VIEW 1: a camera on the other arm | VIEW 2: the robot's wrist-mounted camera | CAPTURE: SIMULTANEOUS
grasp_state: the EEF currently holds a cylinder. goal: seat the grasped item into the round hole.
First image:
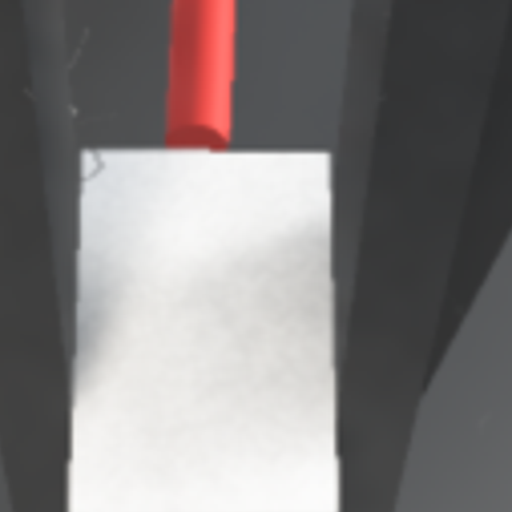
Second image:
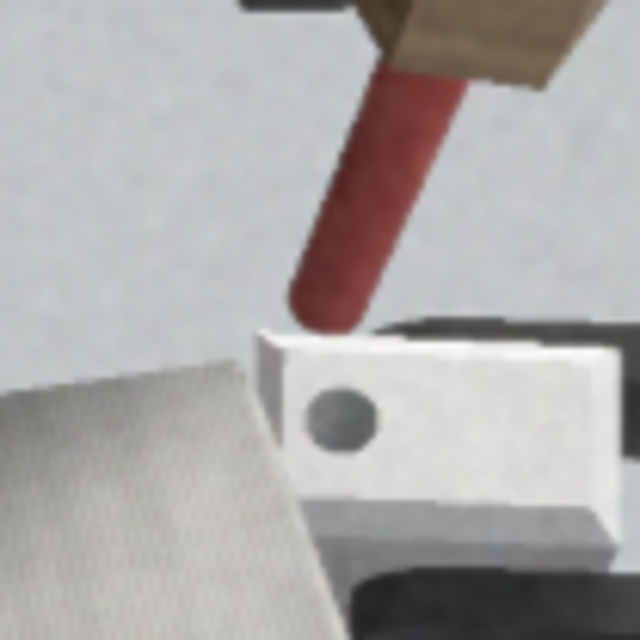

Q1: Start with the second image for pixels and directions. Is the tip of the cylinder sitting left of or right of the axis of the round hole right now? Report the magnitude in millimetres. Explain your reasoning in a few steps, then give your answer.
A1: Leading end at (326, 302), round hole at (341, 420)
Gap along the axis ≈ 21.7 mm
Pushed straight in, it lands at (318, 431)
Its miss has a component of 22.1 px left
Scale that way ≈ 13.33 px/mm
Offset = 22.1 / 13.33 = 1.7 mm
Final answer: Left, 1.7 mm
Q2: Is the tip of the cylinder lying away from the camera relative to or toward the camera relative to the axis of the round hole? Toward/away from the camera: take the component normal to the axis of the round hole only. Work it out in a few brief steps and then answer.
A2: The second image: leading end at (326, 302), round hole at (341, 420)
The first image: leading end at (196, 145), round hole at (207, 339)
Let g be the gap along the axis, d the offset away from the second image's camera, and s the offset to the right in the second image
s ≈ -1.7 mm
In the second image it looks 7.8 mm out along the axis: 0.41 g + 0.91 d + 0.01 s = 7.8
In the first image it looks 15.6 mm out along the axis: 0.77 g + 0.02 d + 0.64 s = 15.6
Solving: g = 21.7 mm, d = -1.2 mm
Final answer: Toward
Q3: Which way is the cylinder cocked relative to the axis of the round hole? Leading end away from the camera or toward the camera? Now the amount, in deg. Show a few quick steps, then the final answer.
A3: If it were straight, the cylinder would be seen about 27° from end-on
It's seen about 30° from end-on
Its rear end leans 30 - 27 = 3° away from the camera, so its leading end points toward the camera
Final answer: Toward, 3°
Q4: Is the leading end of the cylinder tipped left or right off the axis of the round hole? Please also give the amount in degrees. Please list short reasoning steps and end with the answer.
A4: Leading end at (326, 302)
30 mm back along its center line: (430, 53)
If it were straight, that would be at (340, 58)
The difference has a component of 90.2 px right
At about 18.06 px/mm, that's 90.2 / 18.06 = 5.0 mm
Its rear end leans asin(5.0 / 30) = 10° that way, so its leading end points left
Final answer: Left, 10°
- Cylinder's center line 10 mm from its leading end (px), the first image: (201, 41)
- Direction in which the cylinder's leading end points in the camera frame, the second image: [-0.26, 0.36, 0.90]
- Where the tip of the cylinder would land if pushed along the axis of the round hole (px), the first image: (194, 353)
